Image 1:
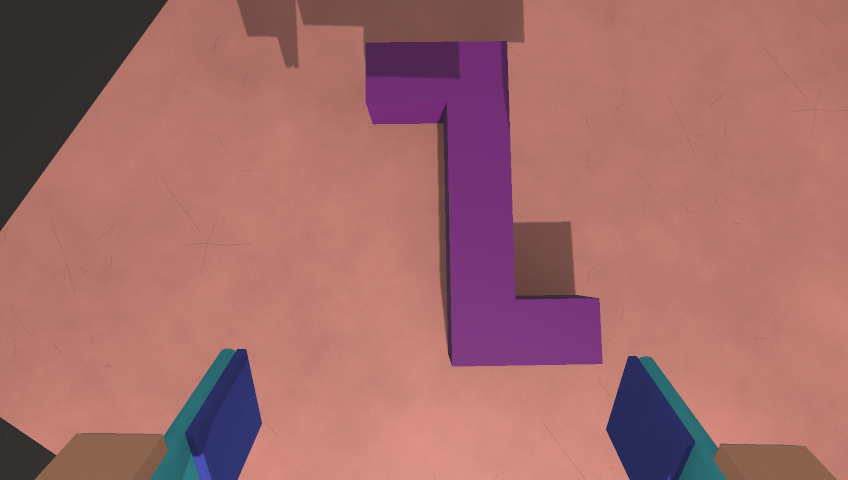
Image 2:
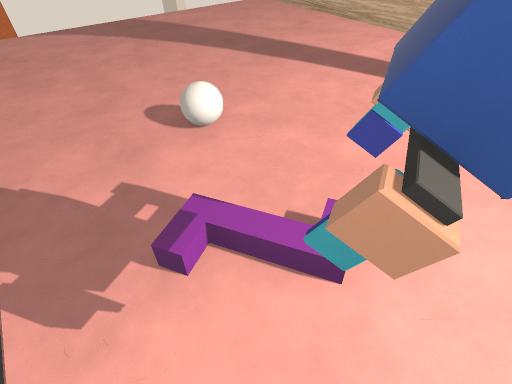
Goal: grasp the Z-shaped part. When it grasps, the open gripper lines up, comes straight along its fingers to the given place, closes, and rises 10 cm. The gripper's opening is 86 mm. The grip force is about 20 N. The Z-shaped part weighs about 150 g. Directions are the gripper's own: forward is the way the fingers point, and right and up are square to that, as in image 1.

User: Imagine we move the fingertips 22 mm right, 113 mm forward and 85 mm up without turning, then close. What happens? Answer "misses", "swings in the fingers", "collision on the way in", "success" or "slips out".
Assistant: misses

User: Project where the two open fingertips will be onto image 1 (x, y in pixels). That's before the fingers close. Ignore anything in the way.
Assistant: (384, 15) and (598, 20)

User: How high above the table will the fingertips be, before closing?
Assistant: 47 mm
